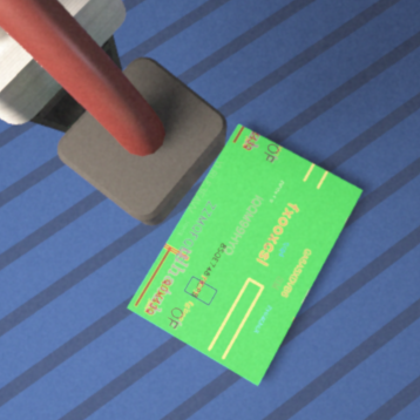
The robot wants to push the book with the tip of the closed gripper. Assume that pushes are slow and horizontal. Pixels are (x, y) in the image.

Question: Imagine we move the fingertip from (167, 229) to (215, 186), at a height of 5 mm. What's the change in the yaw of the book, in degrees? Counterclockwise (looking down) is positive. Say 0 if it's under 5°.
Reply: -9
